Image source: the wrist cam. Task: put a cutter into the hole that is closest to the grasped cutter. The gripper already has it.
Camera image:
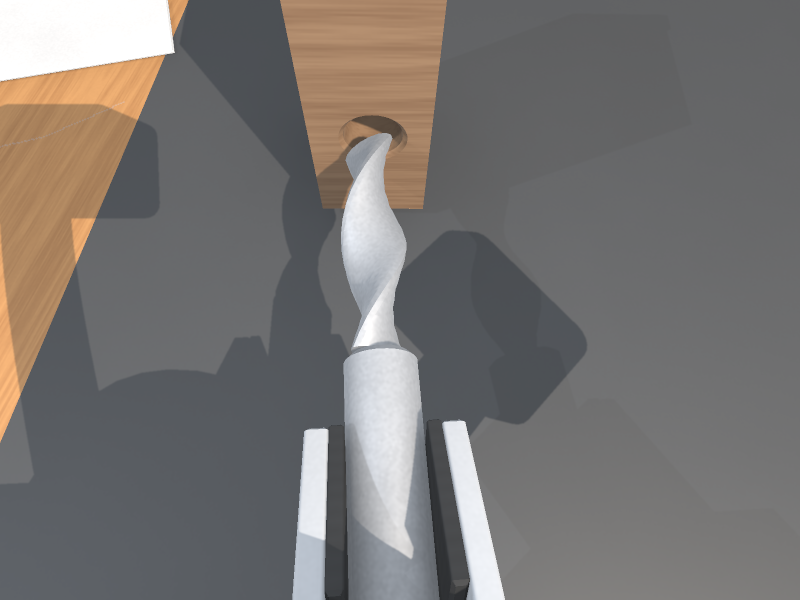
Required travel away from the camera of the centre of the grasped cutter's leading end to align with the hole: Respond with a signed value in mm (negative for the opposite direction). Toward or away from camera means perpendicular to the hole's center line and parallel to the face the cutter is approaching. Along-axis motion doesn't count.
-0.8
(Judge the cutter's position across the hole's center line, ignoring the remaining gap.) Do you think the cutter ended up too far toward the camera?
No
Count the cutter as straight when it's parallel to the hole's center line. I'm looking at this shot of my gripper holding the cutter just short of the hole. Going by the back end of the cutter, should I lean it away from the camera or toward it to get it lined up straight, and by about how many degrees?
Away from the camera, 7°
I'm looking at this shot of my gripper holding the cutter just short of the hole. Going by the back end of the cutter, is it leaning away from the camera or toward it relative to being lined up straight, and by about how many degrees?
Toward the camera, 7°
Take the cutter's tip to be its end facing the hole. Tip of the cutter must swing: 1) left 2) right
2
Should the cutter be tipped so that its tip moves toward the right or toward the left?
Its tip should move toward the right.
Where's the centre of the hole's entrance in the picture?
(372, 139)
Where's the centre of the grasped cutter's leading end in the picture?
(368, 149)
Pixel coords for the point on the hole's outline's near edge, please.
(373, 118)
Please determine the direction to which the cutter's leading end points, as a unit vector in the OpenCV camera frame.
[-0.07, -0.87, 0.48]
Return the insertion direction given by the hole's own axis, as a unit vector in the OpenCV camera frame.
[-0.01, -0.92, 0.38]
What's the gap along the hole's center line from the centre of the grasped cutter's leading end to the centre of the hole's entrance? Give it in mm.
2.2 mm
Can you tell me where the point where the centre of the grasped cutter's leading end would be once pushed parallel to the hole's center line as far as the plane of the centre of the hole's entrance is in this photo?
(368, 141)
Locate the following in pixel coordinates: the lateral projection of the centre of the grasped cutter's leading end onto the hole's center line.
(372, 147)
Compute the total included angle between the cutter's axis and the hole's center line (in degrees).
8°
